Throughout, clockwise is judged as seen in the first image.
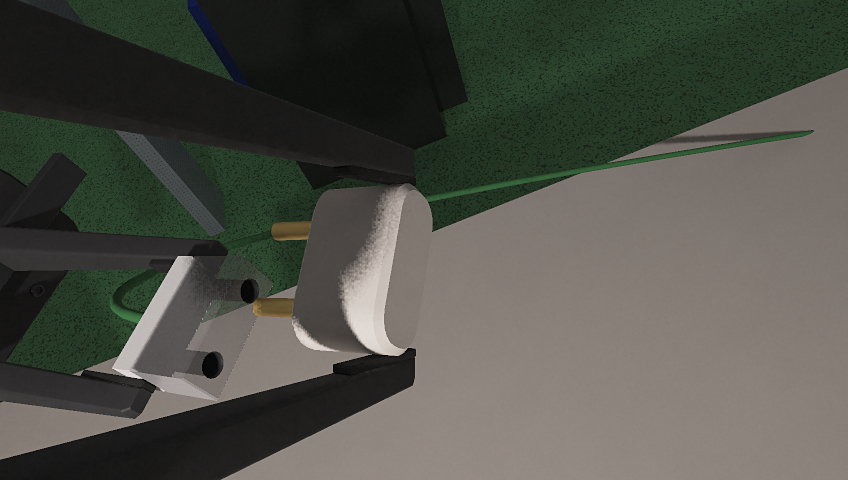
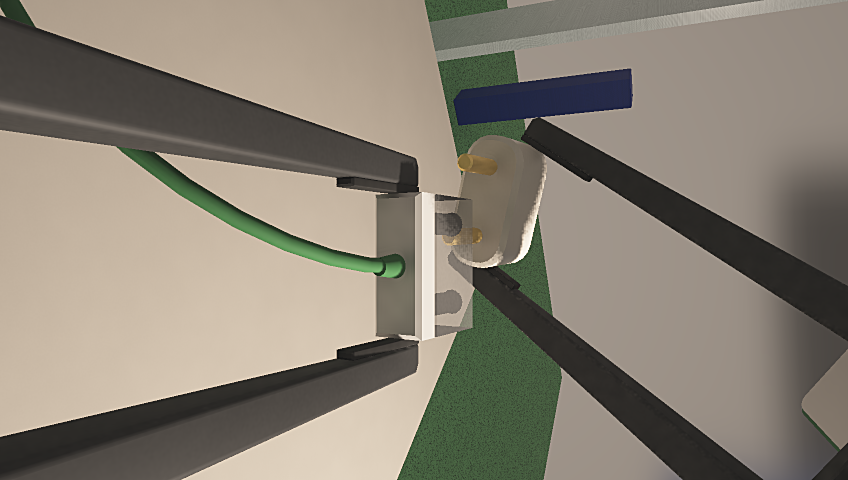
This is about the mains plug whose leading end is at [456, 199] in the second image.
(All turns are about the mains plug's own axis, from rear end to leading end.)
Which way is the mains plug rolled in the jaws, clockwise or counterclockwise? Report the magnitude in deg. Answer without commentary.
21° clockwise
